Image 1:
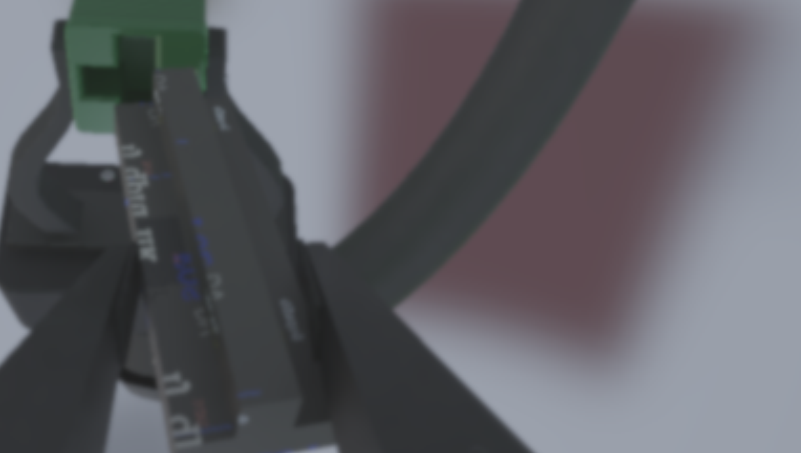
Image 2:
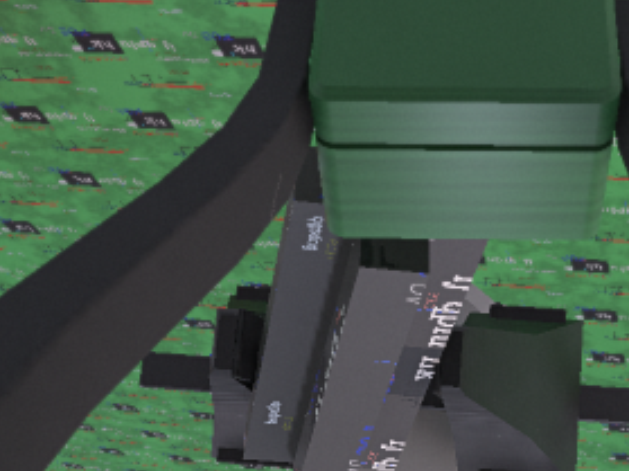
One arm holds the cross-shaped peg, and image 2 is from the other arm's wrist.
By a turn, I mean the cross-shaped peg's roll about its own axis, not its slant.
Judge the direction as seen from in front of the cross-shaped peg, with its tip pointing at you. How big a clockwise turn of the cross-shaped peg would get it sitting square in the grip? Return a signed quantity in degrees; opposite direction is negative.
5.3
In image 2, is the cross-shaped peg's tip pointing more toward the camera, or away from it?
Toward
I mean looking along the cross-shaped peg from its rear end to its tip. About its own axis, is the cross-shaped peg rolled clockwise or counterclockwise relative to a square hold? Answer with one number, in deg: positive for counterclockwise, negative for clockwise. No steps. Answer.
-5.3
